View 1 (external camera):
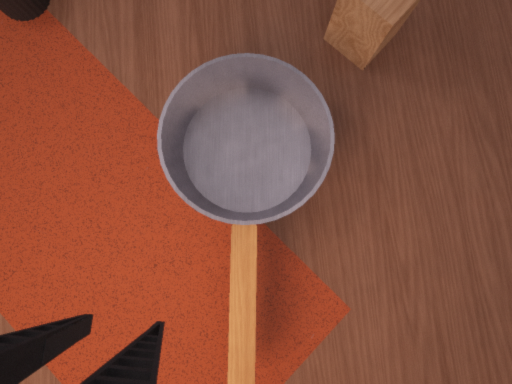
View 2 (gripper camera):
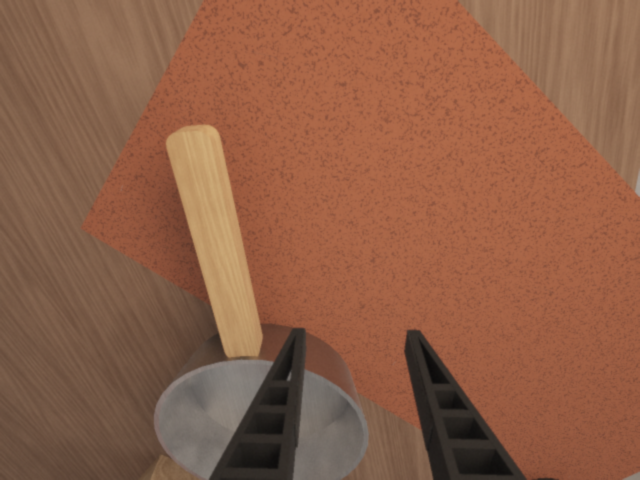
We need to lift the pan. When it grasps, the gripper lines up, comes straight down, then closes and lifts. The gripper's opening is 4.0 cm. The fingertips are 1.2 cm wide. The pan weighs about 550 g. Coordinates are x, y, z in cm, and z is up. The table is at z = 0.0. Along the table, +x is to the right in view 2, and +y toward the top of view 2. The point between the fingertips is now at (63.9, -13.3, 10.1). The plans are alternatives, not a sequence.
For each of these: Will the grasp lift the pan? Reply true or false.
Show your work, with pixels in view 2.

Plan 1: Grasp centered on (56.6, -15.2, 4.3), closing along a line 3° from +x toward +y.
Open fingertips: (185, 290) and (254, 288)
Their height above the table: 4.3 cm
Way in: clear.
Between the pads: nothing. They close 0.2 cm short of it.
Answer: false

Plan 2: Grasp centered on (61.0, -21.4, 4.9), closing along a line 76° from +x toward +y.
Open fingertips: (292, 397) and (306, 354)
Their height above the table: 4.9 cm
Way in: clear.
Between the pads: nothing. They close 0.4 cm short of it.
Answer: false
